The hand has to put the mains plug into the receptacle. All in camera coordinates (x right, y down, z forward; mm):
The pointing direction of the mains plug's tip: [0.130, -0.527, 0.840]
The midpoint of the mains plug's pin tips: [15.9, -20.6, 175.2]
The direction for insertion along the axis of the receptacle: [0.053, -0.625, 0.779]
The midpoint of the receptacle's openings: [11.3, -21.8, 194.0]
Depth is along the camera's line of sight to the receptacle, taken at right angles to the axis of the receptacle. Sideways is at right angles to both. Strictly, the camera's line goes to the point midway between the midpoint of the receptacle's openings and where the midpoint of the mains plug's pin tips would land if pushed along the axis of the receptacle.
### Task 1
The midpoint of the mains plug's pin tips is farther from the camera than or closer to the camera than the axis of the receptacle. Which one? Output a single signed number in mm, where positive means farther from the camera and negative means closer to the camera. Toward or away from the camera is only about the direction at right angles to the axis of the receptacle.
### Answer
-11
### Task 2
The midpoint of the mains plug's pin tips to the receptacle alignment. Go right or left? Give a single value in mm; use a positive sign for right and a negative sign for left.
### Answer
-6
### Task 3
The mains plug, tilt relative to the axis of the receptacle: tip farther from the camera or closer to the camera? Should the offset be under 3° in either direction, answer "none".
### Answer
Farther
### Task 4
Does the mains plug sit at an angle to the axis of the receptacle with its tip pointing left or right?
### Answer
Right
